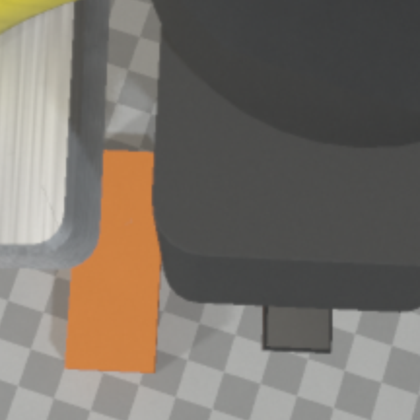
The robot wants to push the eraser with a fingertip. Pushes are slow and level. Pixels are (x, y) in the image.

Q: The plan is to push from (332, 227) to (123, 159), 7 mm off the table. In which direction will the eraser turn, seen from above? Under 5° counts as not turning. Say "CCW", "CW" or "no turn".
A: CCW
